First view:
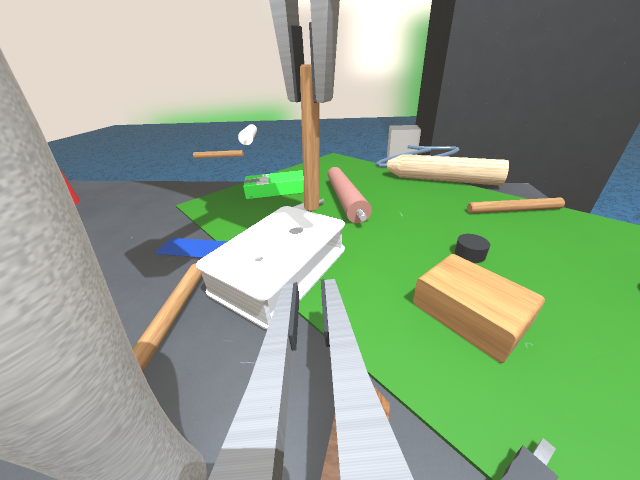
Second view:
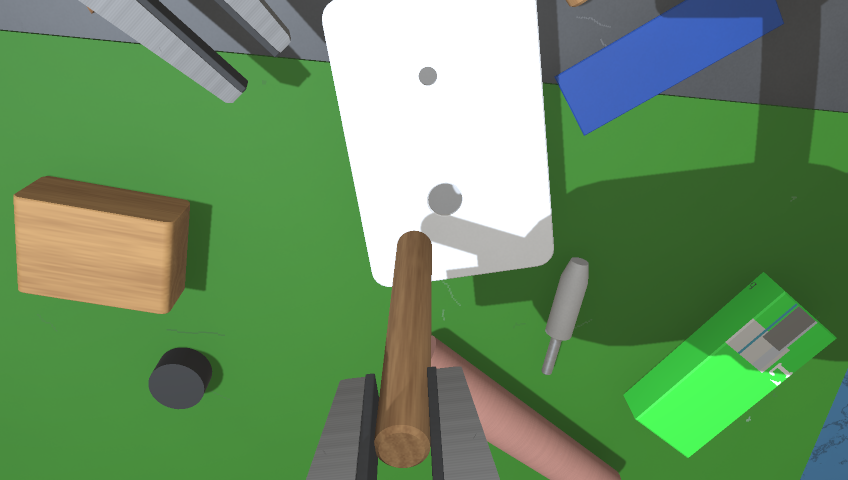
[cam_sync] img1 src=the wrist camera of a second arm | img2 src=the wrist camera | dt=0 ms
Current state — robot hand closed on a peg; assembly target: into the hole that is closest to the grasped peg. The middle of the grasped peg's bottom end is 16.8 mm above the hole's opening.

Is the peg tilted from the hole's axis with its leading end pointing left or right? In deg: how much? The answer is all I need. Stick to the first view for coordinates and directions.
left, 3°

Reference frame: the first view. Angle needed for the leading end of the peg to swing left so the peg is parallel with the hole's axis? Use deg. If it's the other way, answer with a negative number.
-3

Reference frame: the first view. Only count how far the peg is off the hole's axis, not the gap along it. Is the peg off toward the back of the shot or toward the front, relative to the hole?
Toward the front

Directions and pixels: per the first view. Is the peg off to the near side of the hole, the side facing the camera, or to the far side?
near
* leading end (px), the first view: (311, 208)
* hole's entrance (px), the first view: (296, 229)
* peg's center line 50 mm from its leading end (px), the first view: (310, 129)
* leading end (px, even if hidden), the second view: (414, 245)
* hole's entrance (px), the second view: (445, 200)
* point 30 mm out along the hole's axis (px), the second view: (451, 239)
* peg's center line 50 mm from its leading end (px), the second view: (408, 346)
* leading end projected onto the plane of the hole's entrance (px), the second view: (413, 222)
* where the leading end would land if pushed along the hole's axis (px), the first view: (313, 229)
